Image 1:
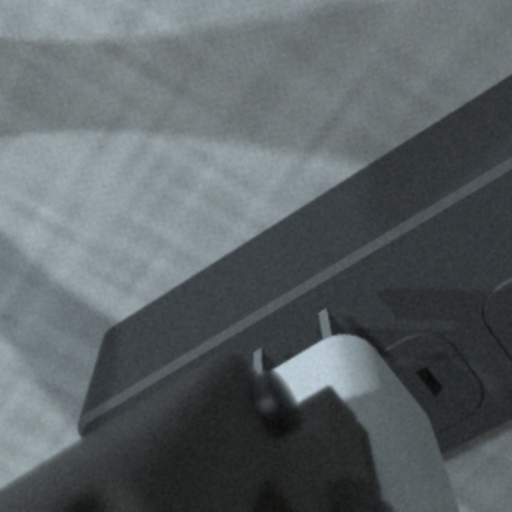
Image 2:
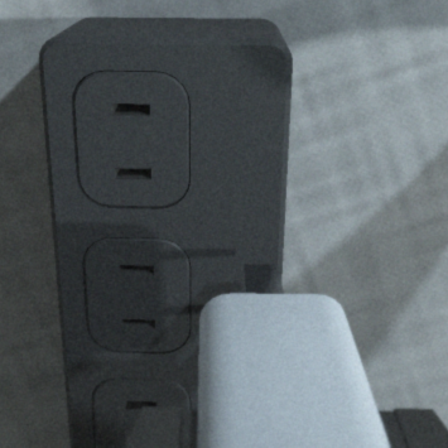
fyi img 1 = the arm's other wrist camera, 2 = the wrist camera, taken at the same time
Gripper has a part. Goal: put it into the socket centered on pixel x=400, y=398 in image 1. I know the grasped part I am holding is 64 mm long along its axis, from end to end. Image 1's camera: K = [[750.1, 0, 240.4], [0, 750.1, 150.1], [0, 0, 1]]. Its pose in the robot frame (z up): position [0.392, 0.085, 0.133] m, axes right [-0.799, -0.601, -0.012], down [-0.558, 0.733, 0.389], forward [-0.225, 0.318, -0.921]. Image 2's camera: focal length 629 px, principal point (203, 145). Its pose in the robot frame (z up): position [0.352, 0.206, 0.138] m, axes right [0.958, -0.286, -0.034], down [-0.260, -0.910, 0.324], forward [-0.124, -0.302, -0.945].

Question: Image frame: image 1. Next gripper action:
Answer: Swing the part's tail end 2.2 deg to the far side, pivoting on its tip. Move the part 14.7 mm right and 20.2 mm to the far side. Then push it straight in.
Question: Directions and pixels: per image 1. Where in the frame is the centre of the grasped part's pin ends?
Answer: (300, 342)
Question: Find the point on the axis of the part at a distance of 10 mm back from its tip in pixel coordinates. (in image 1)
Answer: (305, 382)
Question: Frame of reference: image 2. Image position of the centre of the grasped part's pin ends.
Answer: (259, 295)
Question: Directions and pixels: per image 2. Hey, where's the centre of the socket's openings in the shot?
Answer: (137, 297)
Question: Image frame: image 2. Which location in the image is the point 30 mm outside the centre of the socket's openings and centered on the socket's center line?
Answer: (112, 401)
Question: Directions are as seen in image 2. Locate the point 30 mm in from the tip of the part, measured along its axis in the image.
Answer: (275, 413)
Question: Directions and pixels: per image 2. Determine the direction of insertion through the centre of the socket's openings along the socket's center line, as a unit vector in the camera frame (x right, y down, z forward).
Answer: [0.03, -0.32, 0.95]
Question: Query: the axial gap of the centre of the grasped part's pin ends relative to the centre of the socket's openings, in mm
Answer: 6.3 mm
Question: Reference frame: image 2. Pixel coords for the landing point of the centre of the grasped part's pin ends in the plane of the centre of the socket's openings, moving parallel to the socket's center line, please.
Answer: (258, 278)
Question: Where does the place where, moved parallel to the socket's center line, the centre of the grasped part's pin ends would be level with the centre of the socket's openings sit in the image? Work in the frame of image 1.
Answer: (298, 319)
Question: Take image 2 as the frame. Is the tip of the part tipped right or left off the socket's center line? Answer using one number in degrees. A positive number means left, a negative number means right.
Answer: 1.7
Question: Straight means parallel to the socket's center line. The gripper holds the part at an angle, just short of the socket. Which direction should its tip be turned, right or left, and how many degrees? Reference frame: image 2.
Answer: Right, 1.7 degrees
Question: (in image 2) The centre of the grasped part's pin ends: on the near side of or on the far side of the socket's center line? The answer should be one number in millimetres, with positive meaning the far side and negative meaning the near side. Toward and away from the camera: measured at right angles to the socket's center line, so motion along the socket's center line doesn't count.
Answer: -6.7
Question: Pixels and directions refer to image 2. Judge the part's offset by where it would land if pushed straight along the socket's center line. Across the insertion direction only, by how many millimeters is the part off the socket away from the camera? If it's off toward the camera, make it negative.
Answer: -6.7 mm
